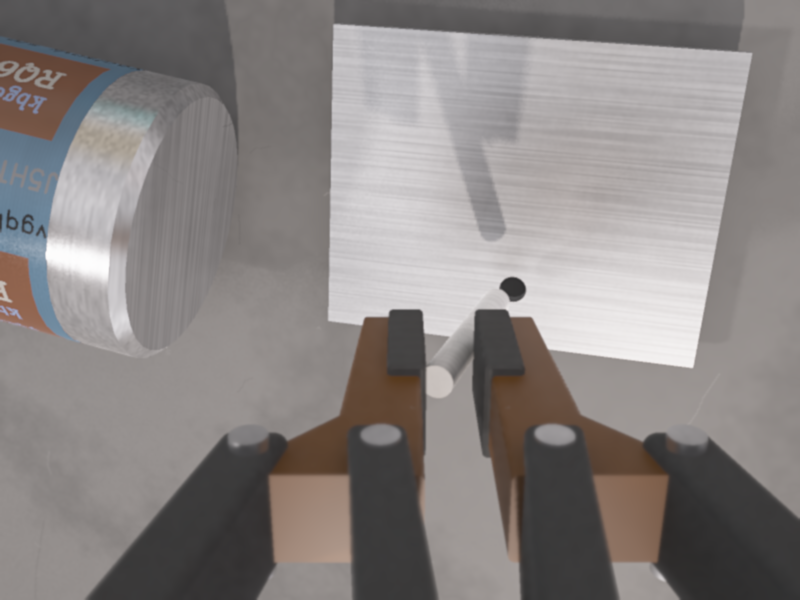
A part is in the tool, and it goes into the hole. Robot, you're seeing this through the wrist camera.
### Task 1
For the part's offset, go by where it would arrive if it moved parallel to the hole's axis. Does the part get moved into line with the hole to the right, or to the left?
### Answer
right
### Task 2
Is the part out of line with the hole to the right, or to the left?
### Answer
left
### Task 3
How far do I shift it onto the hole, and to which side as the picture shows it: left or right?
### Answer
2.4 mm to the right
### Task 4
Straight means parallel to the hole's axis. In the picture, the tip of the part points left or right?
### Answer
right
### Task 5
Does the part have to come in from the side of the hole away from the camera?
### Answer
No
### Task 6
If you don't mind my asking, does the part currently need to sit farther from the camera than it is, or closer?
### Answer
farther
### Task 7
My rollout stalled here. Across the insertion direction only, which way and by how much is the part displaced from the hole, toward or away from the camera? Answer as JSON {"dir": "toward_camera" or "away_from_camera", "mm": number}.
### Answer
{"dir": "toward_camera", "mm": 1.1}
